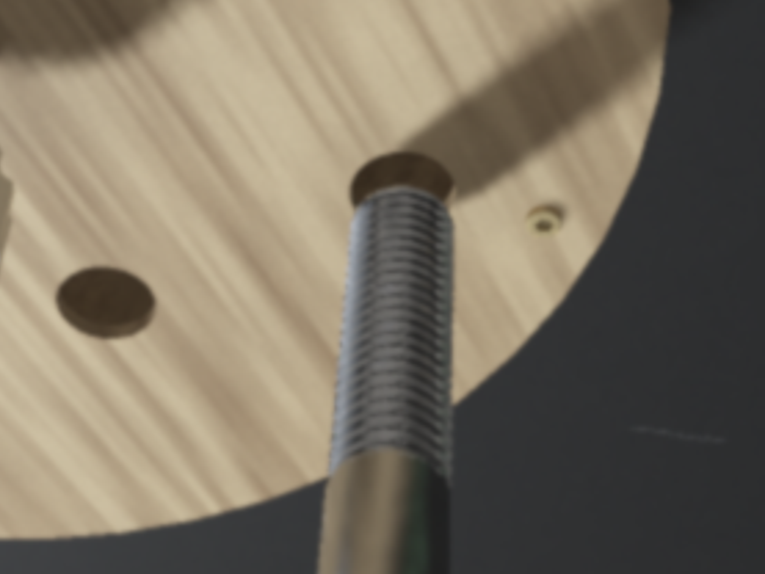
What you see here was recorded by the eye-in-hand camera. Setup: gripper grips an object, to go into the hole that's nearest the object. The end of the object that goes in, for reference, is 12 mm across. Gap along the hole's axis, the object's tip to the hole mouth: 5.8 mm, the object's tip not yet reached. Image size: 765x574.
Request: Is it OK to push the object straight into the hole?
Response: No. Swing the object's tail end 3° right and 3° away from the camera, pivoting on its tip. Then guide it straight in.
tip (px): (403, 225)
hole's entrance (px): (402, 193)
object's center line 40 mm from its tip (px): (388, 485)
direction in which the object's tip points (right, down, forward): [0.05, -0.59, 0.80]
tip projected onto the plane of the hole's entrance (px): (402, 193)
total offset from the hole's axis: 0.0 mm
